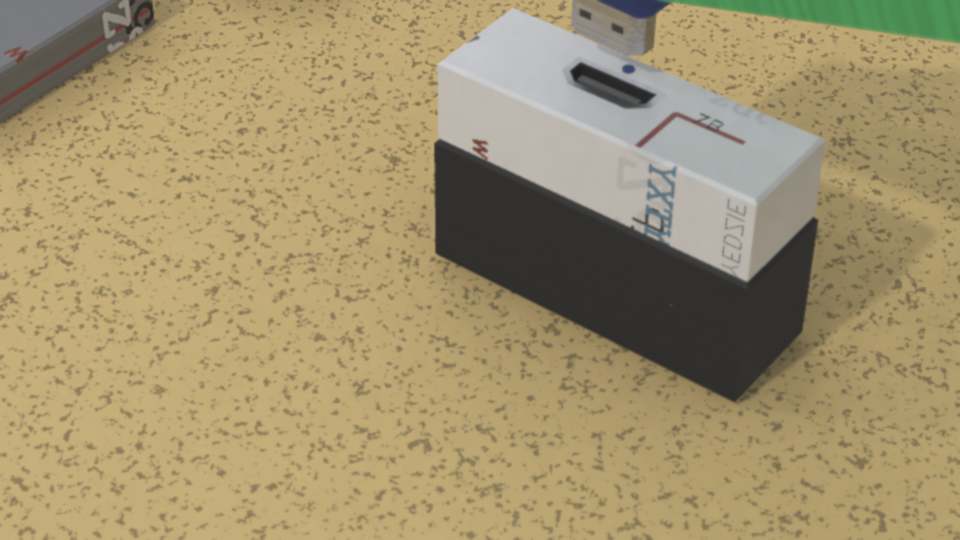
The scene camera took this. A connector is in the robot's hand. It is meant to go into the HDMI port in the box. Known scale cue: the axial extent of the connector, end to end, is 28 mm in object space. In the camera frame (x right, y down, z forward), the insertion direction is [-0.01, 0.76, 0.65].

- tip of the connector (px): [608, 38]
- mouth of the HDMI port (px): [609, 85]
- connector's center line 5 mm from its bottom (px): [610, 11]
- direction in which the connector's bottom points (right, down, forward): [-0.01, 0.77, 0.64]
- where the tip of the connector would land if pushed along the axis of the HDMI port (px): [606, 69]
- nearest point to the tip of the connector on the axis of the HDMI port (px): [611, 54]
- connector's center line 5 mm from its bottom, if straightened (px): [610, 11]

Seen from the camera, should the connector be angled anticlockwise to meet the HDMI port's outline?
Yes

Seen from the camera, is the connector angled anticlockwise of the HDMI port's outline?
No

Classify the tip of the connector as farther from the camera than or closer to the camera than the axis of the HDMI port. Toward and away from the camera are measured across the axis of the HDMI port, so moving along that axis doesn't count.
farther

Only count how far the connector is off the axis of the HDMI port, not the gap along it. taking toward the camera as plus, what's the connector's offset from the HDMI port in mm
-4 mm

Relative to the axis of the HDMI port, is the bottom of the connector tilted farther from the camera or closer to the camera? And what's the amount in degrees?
0.7 deg closer

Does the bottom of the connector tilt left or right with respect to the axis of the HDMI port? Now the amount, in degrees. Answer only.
0.5 deg left
